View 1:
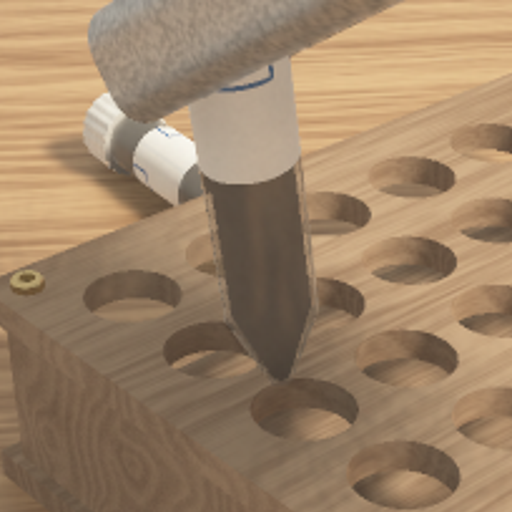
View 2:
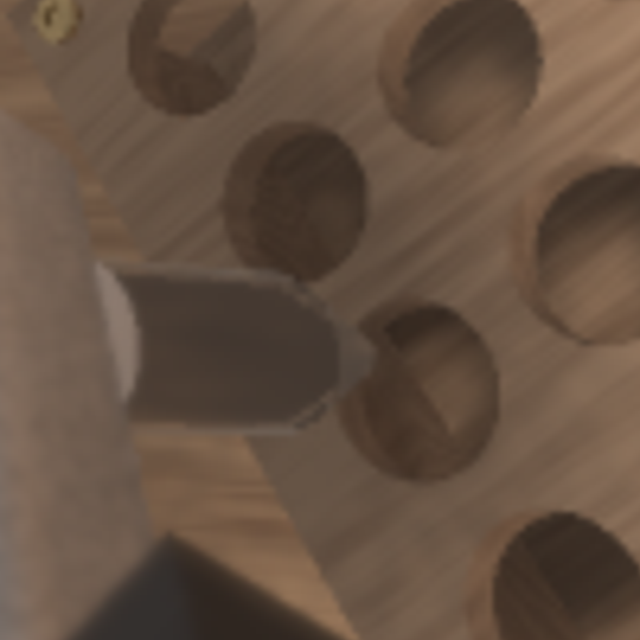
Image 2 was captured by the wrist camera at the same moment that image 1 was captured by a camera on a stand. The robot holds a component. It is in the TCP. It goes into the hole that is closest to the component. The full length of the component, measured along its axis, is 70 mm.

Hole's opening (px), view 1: (304, 408)
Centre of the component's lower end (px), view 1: (281, 378)
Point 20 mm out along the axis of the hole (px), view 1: (305, 281)
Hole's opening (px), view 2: (413, 389)
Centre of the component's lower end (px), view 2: (359, 356)
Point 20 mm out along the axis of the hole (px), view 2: (288, 368)
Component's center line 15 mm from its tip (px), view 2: (245, 352)
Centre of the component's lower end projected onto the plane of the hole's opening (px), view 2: (380, 360)
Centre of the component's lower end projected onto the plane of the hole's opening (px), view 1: (281, 400)

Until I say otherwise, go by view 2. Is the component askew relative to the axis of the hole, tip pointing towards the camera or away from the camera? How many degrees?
7° towards

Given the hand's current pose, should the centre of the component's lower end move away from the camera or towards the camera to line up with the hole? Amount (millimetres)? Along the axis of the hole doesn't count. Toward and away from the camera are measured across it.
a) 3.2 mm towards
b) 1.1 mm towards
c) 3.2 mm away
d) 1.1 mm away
a

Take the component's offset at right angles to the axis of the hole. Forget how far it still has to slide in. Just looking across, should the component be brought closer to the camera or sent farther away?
closer

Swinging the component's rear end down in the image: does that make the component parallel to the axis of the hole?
No

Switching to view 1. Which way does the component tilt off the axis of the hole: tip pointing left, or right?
Right

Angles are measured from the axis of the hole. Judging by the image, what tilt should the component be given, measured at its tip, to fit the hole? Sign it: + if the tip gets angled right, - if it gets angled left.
-7°
